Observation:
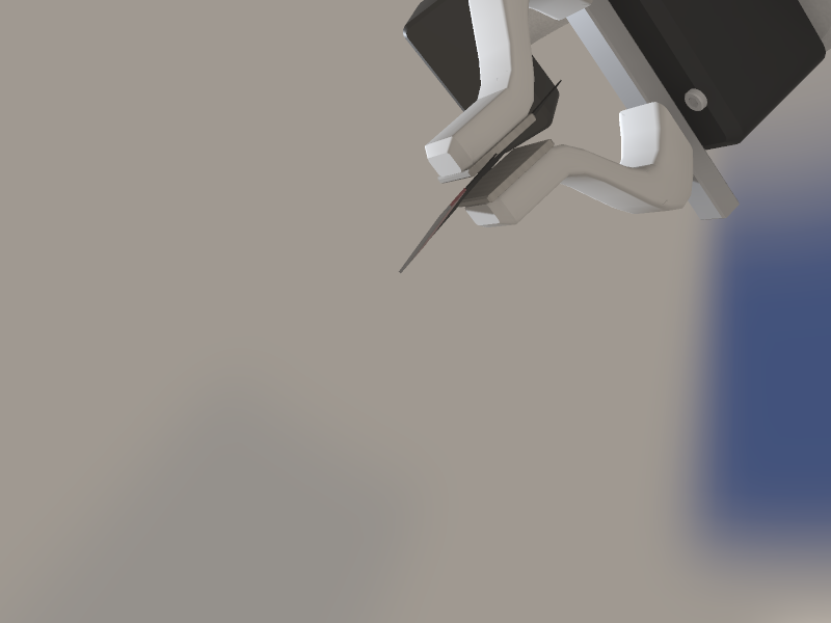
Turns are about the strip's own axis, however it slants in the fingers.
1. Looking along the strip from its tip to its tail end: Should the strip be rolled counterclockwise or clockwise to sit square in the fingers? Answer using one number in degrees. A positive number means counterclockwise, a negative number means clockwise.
-20
